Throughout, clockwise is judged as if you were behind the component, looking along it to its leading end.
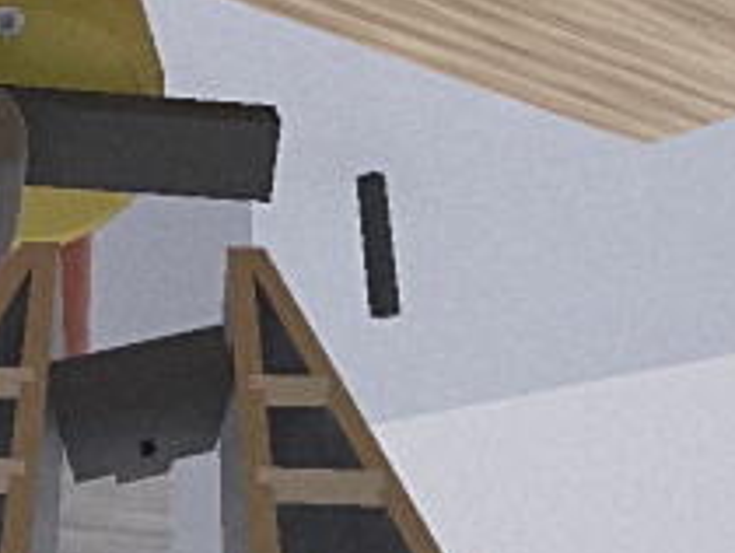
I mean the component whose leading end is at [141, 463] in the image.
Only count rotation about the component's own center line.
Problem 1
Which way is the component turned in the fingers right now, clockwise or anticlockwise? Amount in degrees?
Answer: 12 degrees anticlockwise
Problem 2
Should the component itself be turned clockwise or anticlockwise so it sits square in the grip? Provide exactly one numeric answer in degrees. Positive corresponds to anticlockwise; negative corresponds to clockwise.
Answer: -12
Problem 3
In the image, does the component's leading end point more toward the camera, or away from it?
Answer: Away
